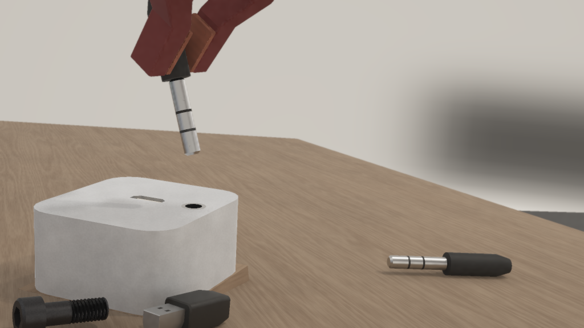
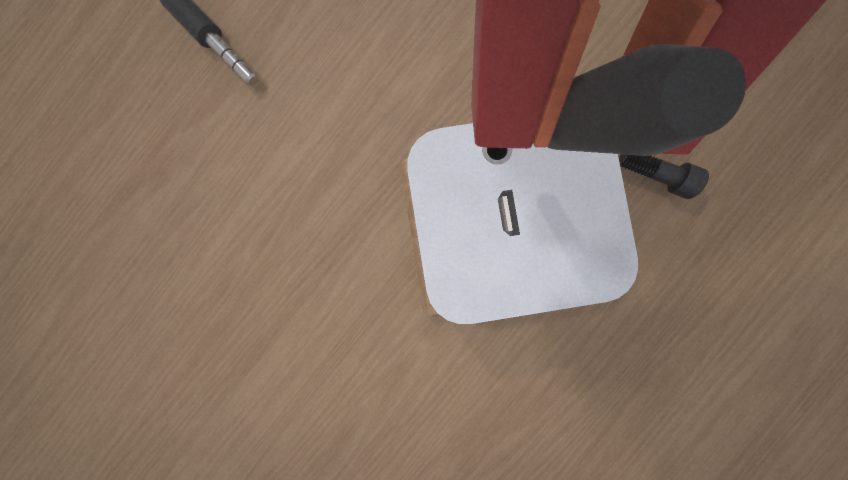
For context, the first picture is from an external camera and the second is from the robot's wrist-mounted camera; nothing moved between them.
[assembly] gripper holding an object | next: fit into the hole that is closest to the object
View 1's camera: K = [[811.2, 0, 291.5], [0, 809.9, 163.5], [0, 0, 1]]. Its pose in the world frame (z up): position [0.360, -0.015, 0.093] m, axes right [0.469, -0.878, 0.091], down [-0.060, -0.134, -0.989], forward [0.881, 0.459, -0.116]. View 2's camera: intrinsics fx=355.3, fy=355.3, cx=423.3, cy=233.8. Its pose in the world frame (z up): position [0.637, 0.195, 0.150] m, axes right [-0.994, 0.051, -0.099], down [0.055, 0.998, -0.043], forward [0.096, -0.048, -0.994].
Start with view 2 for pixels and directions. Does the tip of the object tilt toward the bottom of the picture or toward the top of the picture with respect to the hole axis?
Up

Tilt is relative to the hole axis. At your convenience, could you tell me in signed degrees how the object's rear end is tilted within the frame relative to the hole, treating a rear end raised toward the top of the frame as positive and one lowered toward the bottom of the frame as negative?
-18°

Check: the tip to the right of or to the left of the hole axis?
Right

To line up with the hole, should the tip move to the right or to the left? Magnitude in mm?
1.5 mm left

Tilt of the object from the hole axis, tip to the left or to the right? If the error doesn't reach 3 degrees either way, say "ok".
ok

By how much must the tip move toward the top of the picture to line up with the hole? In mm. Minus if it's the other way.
-0.2

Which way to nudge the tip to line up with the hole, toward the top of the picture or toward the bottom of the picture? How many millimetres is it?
0.2 mm down
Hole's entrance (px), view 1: [193, 206]
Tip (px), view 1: [193, 154]
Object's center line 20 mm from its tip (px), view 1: [182, 104]
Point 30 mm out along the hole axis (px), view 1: [195, 131]
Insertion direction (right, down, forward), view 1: [-0.05, 0.98, 0.21]
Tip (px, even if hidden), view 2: [519, 125]
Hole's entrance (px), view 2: [497, 149]
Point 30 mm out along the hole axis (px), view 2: [524, 112]
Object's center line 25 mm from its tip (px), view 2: [552, 119]
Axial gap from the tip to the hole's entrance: 21.1 mm
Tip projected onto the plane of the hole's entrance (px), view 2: [501, 149]
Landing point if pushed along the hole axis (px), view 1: [191, 207]

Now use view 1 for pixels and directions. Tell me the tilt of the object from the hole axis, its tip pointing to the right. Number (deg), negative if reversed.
14
